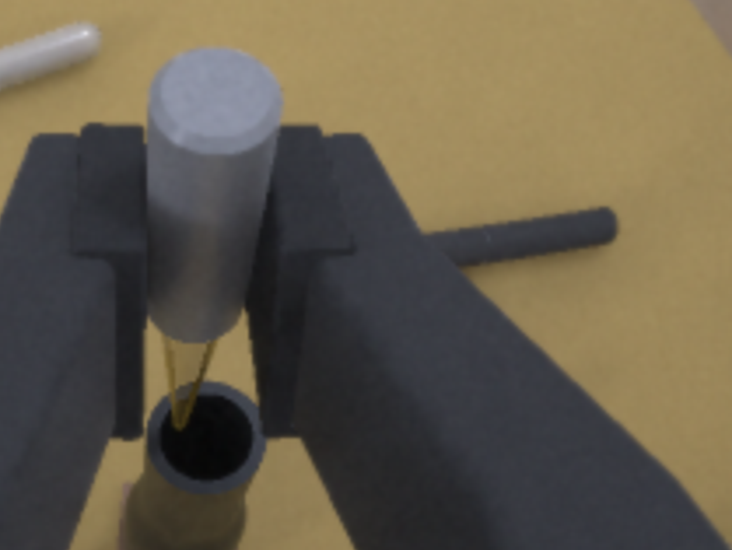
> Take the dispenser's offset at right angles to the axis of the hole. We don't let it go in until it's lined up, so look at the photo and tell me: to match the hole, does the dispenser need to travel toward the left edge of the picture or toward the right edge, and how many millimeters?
Toward the right edge, 4 mm

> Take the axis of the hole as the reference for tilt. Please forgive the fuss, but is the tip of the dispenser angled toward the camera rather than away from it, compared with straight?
Yes

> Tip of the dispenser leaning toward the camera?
Yes

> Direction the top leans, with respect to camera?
Away from the camera.

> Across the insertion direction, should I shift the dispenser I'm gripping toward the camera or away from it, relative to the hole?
I should shift it toward the camera.
